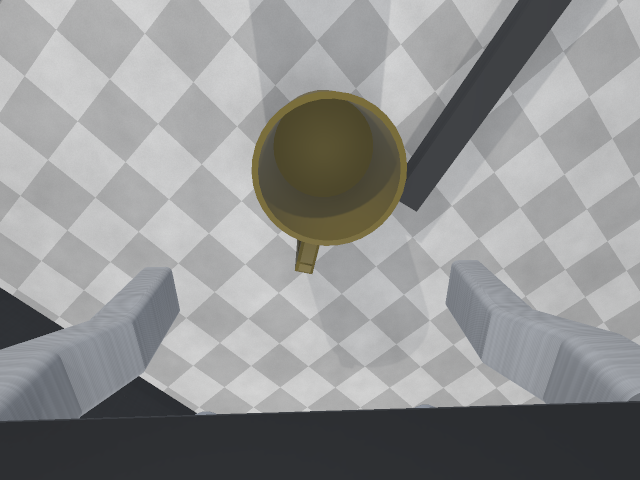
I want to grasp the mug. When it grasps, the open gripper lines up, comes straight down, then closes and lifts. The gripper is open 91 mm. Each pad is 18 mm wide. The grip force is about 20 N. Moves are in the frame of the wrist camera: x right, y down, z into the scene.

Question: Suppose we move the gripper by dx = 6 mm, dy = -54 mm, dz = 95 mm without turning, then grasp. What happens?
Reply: It's held firmly, and lifts cleanly.

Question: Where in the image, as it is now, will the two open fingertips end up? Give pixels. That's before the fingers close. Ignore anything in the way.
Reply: (251, 178) and (401, 175)

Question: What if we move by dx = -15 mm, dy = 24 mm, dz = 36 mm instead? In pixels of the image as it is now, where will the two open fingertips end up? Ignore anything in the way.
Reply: (175, 333) and (383, 328)

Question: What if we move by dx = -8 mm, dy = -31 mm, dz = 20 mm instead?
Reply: (176, 202) and (408, 198)

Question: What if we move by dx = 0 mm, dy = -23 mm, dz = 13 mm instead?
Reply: (190, 224) and (435, 219)

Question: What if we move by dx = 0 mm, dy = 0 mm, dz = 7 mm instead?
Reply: (184, 288) and (441, 281)
